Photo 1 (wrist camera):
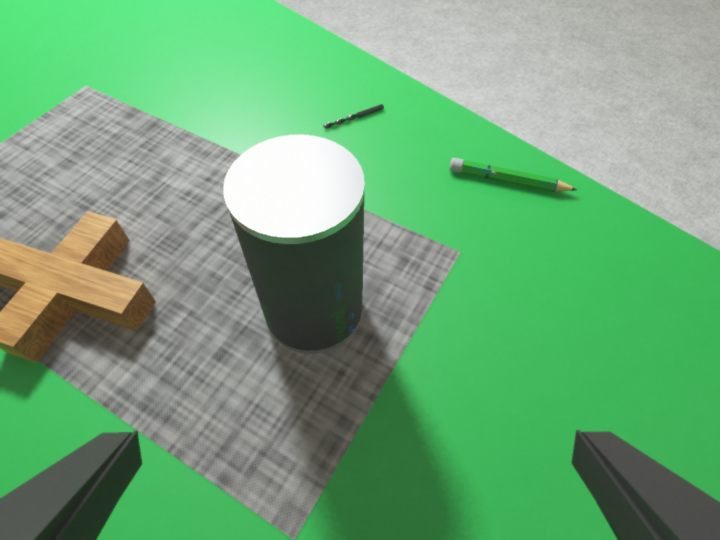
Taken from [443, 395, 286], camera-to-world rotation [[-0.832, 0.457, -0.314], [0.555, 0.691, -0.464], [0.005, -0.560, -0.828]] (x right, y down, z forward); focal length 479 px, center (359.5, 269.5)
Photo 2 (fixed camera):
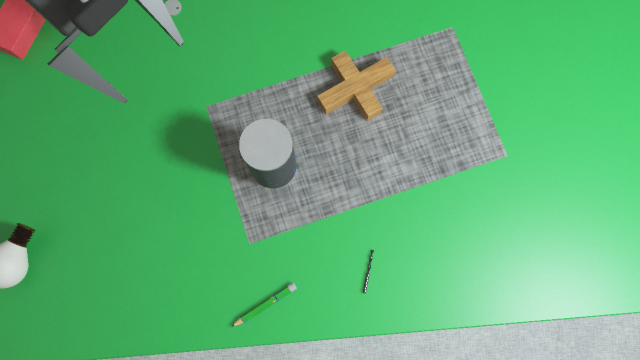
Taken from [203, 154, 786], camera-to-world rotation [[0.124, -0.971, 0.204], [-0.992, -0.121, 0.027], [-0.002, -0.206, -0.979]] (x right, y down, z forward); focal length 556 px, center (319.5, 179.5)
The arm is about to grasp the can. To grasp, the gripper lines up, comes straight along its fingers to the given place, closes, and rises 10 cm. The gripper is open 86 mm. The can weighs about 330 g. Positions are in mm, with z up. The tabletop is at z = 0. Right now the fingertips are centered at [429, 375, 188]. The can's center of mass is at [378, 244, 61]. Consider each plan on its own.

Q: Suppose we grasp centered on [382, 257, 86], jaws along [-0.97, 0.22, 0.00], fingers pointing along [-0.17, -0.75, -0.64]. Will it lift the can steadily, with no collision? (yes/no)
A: yes

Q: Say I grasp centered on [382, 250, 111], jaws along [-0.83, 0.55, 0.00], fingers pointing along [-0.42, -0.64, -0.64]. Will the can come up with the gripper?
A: Yes
